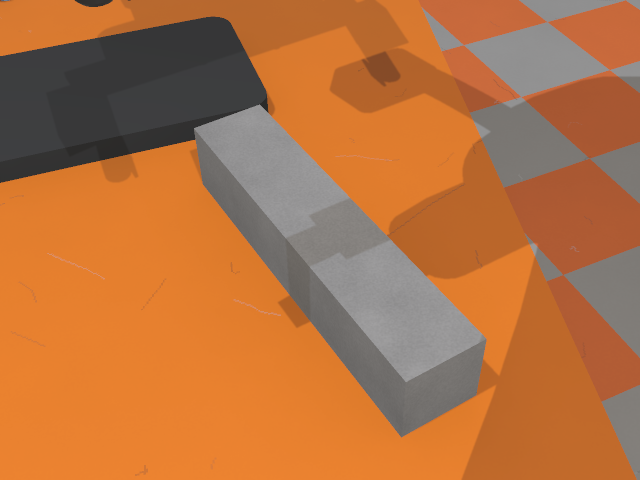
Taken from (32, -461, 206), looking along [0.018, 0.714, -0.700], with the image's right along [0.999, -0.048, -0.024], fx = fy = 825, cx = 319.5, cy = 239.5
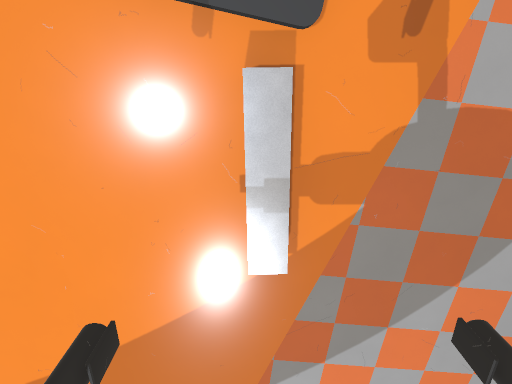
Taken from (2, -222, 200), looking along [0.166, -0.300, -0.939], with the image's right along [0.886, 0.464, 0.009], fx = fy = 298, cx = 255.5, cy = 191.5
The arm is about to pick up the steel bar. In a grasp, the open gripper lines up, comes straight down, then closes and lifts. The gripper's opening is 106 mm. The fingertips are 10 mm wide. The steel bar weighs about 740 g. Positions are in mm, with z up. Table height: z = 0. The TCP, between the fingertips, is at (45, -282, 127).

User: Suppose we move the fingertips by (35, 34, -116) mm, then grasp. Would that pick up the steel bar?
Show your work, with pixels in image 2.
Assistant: Open fingertips: (259, 178) and (418, 177)
Their height above the table: 10 mm
Way in: a finger hits the steel bar at (258, 179).
Answer: No
